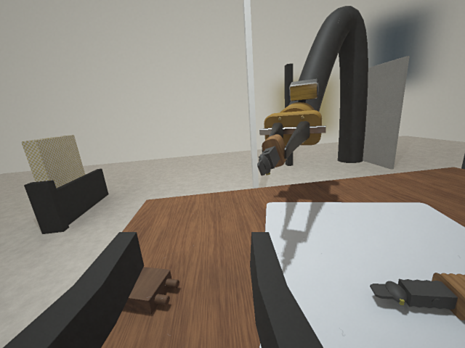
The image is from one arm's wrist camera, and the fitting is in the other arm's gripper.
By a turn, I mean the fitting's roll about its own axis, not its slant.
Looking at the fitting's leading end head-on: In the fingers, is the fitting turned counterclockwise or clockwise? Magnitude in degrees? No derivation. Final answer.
18° counterclockwise
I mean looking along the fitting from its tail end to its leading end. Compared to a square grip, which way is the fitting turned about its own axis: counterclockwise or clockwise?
Clockwise
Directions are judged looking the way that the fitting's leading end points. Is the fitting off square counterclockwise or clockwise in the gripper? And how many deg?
18° clockwise
